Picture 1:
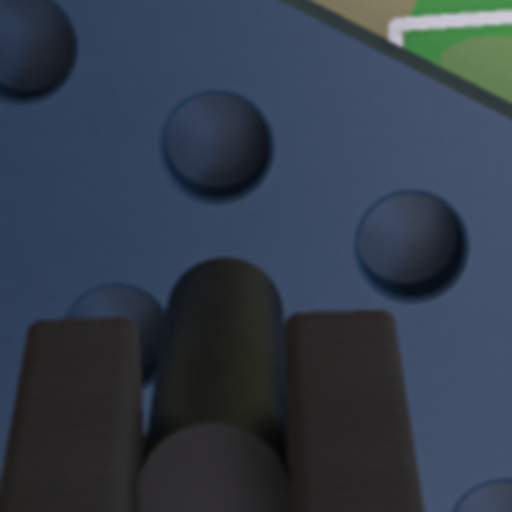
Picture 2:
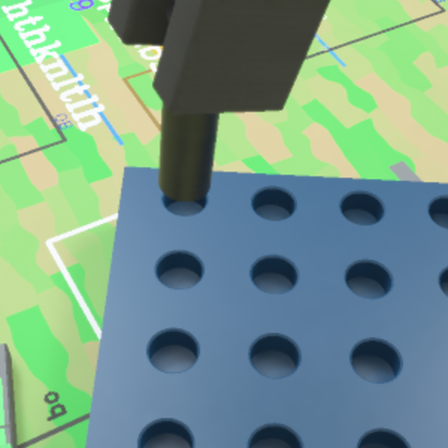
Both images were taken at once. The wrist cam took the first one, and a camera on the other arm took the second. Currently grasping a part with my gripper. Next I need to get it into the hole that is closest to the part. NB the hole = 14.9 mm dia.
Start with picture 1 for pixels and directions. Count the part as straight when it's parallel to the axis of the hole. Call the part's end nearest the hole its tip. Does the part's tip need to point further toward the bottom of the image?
Yes
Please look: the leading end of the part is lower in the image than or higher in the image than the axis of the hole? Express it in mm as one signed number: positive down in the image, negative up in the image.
4.7
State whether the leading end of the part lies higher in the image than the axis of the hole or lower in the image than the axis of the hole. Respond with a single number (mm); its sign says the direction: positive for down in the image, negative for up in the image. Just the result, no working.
4.7
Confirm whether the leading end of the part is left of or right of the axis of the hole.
right
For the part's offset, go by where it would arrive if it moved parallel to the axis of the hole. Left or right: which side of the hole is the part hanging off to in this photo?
right
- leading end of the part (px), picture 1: (224, 314)
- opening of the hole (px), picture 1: (216, 147)
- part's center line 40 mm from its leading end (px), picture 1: (214, 483)
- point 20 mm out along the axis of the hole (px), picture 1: (213, 176)
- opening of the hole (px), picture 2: (173, 350)
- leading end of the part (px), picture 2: (184, 182)
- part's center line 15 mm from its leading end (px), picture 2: (189, 131)
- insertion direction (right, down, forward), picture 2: [-0.04, 0.54, 0.84]
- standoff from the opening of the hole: 67.5 mm
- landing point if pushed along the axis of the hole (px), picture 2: (184, 339)
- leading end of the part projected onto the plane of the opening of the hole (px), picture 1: (231, 180)
